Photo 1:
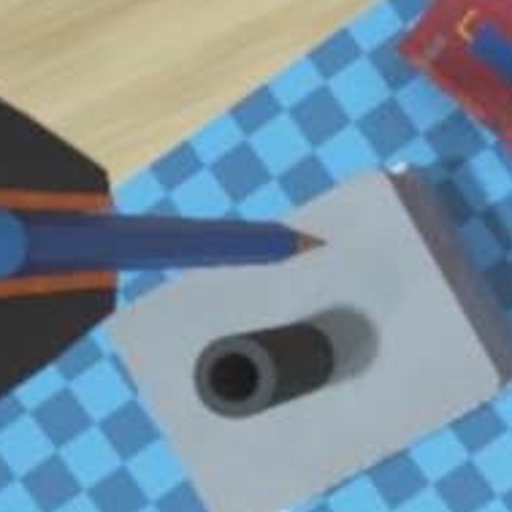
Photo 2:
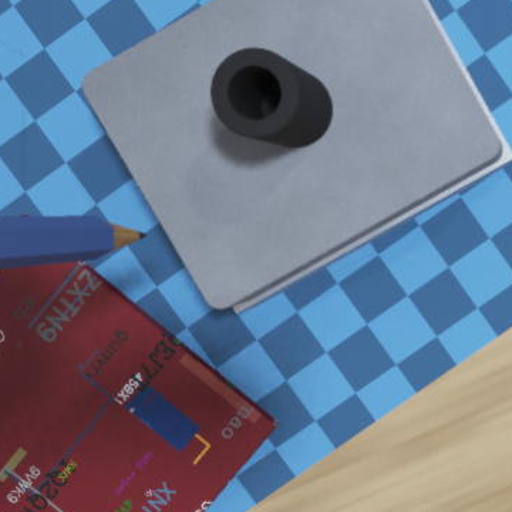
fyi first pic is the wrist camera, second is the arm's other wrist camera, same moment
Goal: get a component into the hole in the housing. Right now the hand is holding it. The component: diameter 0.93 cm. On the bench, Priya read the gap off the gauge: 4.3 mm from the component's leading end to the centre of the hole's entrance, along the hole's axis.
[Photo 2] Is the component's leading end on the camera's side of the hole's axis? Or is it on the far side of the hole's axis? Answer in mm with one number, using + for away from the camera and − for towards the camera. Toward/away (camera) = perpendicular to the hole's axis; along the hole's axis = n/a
20.4
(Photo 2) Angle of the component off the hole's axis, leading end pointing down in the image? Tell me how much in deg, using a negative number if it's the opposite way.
0
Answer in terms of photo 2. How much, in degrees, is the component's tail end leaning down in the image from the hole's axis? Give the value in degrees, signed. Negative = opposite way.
0
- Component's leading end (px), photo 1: (324, 242)
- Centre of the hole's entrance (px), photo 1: (234, 377)
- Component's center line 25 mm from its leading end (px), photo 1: (269, 242)
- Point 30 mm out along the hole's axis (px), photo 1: (149, 401)
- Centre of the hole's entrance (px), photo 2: (254, 92)
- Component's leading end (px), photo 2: (144, 235)
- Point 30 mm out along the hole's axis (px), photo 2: (202, 71)
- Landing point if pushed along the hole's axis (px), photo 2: (153, 234)
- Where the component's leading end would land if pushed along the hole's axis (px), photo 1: (333, 242)
